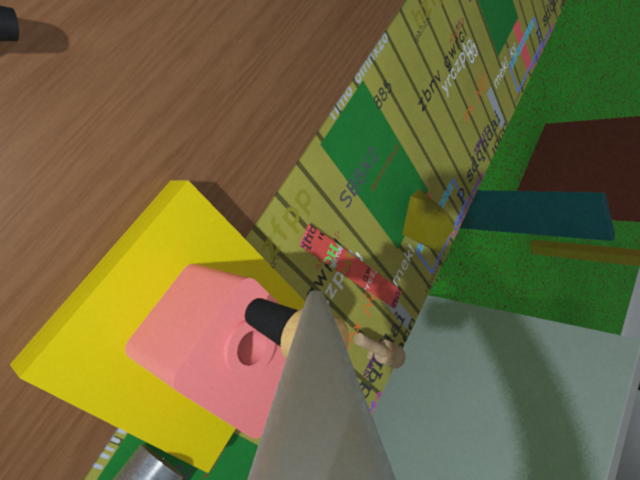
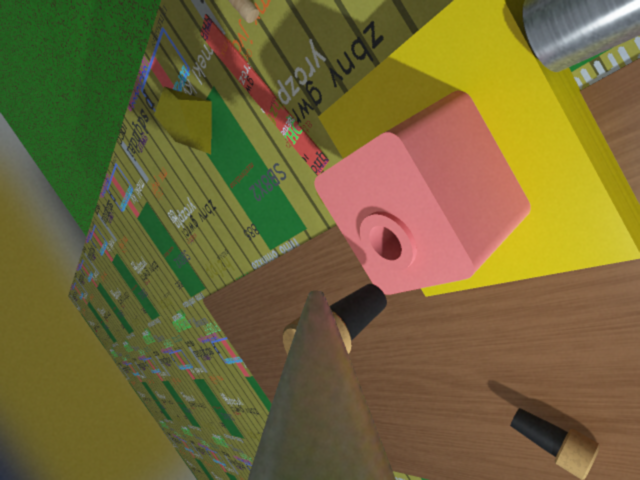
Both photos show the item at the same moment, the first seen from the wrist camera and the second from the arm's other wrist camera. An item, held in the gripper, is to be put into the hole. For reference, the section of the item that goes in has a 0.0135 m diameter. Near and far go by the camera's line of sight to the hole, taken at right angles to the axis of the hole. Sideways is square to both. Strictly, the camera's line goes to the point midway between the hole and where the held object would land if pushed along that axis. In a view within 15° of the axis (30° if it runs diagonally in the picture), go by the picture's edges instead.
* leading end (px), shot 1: (256, 311)
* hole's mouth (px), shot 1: (252, 348)
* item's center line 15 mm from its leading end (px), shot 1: (283, 325)
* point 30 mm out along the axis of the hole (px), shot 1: (303, 371)
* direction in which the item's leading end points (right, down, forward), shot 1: [-0.71, -0.20, 0.68]
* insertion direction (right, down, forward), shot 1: [-0.70, -0.09, 0.71]
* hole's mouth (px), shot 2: (385, 243)
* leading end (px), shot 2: (374, 296)
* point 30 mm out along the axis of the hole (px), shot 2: (329, 289)
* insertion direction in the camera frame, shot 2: [0.67, -0.48, 0.57]
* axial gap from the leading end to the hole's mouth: 9.1 mm
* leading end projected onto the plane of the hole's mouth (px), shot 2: (389, 283)
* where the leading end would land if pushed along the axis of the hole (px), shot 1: (242, 306)
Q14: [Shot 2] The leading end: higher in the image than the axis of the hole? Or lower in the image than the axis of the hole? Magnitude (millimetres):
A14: 11.8 mm lower
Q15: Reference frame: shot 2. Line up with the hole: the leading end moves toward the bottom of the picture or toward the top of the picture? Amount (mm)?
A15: 11.8 mm up
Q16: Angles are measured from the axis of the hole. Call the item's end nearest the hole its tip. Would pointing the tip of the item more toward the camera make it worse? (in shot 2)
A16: No
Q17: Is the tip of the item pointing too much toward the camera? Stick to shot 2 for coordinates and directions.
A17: No
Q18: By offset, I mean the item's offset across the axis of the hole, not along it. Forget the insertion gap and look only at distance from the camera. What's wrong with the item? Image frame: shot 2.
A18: Too far from the camera.
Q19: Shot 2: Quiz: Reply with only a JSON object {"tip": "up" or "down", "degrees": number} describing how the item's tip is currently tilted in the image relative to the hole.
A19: {"tip": "down", "degrees": 4.1}
